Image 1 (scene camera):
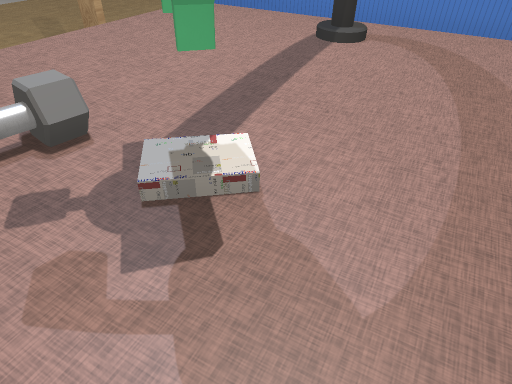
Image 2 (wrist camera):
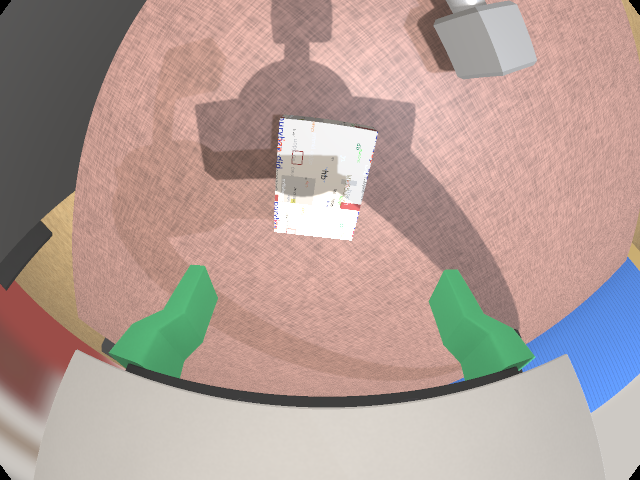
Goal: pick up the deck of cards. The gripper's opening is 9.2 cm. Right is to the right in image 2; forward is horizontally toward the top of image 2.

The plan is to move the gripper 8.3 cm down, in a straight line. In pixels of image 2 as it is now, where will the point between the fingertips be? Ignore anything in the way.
(324, 191)

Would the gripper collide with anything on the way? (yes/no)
no

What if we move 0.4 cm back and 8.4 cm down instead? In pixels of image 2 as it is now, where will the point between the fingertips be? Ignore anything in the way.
(324, 196)

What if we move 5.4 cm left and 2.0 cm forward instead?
(179, 245)

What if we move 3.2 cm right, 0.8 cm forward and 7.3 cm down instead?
(376, 187)

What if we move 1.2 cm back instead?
(324, 308)

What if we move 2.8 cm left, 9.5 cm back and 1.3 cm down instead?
(284, 359)

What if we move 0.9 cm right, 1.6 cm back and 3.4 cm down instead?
(341, 260)

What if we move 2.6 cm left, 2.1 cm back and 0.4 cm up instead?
(265, 325)
